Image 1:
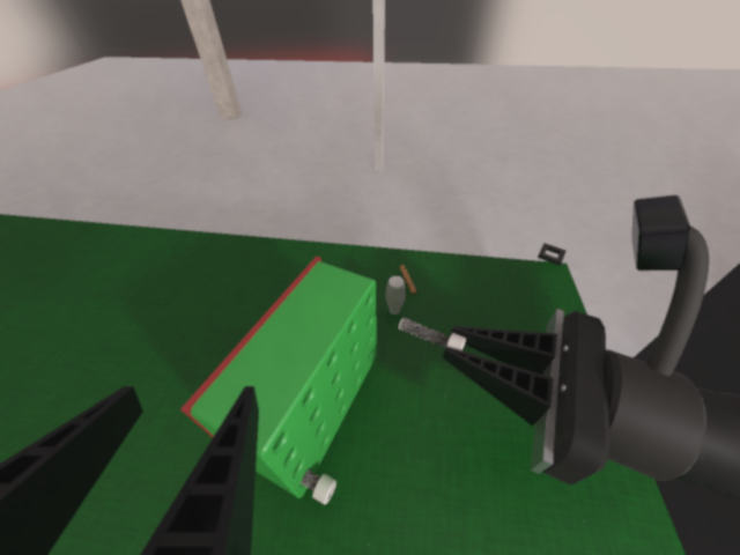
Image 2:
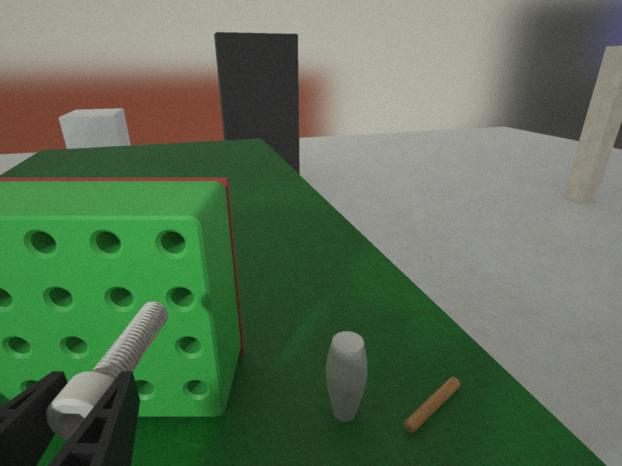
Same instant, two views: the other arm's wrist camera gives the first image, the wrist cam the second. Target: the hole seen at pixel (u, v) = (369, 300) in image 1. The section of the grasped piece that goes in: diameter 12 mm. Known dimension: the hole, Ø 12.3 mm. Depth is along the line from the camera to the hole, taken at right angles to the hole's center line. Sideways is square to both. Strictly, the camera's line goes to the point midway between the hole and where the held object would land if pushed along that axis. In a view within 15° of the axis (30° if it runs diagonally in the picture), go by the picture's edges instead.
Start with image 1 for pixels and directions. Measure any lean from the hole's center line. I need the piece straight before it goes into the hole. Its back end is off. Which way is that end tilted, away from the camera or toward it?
Toward the camera.

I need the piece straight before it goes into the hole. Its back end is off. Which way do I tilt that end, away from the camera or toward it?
Away from the camera.

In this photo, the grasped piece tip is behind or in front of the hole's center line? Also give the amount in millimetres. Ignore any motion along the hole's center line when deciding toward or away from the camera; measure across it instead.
Behind, 15 mm

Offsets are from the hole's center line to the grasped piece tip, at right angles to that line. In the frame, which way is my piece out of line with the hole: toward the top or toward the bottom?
bottom

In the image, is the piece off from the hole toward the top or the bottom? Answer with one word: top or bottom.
bottom

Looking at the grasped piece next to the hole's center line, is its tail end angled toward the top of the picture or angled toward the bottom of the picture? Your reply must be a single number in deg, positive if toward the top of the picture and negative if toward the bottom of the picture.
-2

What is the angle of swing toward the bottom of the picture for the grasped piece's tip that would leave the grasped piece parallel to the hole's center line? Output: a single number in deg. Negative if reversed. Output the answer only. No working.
2

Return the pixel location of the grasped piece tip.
(401, 323)

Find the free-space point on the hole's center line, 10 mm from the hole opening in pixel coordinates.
(379, 303)

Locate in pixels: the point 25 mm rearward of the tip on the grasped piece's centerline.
(427, 333)

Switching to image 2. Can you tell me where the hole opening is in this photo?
(171, 244)

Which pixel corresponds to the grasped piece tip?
(155, 312)

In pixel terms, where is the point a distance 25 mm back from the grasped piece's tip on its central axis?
(127, 351)

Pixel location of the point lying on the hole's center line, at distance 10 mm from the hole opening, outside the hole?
(164, 253)

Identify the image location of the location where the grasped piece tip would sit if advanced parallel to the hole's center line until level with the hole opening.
(178, 275)

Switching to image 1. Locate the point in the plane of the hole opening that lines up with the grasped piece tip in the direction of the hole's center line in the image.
(370, 311)

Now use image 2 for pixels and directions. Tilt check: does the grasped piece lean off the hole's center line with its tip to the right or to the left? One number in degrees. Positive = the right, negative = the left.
3

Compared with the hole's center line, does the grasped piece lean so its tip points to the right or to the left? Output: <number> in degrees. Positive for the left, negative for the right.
-3

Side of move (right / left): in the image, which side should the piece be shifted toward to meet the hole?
Left

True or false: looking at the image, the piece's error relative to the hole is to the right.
True
